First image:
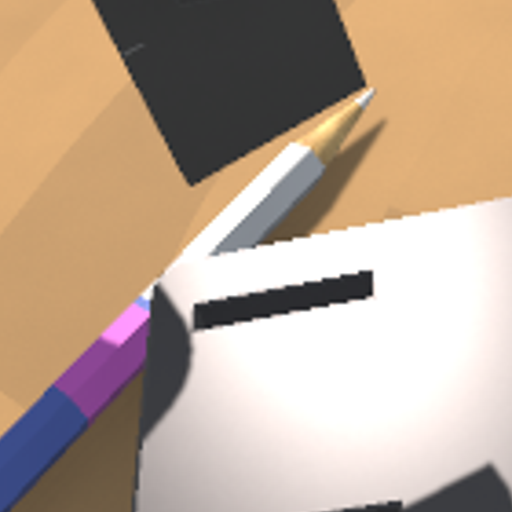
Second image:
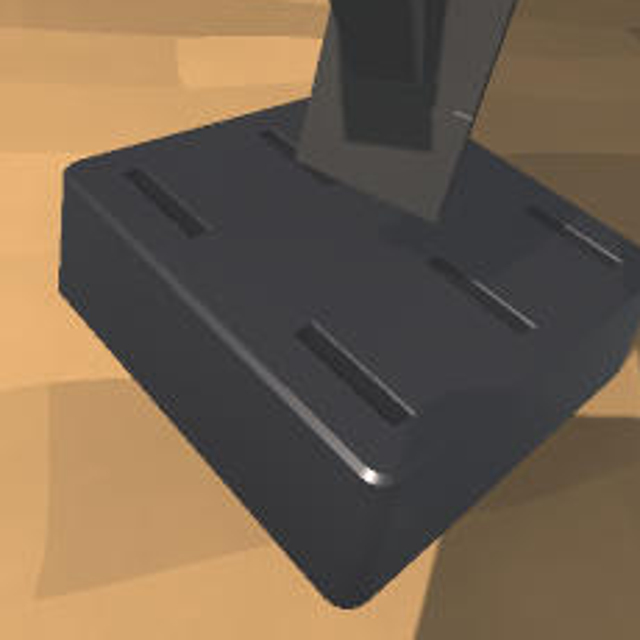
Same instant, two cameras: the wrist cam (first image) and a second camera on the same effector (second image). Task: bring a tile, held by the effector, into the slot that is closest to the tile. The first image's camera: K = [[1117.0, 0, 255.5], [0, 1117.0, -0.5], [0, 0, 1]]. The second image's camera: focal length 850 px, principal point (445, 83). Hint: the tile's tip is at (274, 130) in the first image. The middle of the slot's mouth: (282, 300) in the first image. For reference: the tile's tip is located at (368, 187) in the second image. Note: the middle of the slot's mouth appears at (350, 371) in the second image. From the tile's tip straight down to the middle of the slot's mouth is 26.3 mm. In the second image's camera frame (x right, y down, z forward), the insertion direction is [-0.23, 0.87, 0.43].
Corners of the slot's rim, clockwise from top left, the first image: (195, 305), (369, 271), (372, 295), (194, 329)
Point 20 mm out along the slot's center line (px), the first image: (234, 173)
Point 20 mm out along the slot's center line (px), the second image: (379, 256)
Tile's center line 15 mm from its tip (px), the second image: (396, 91)
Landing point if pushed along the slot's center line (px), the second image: (333, 338)
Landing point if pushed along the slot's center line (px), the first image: (335, 305)

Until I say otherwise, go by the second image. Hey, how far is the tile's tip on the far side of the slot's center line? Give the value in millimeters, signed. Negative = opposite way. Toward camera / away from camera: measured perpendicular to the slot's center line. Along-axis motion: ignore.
5.4

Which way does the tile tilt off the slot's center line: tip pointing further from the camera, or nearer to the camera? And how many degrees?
Further, 4°

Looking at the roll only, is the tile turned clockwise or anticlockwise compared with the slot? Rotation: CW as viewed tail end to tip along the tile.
Anticlockwise
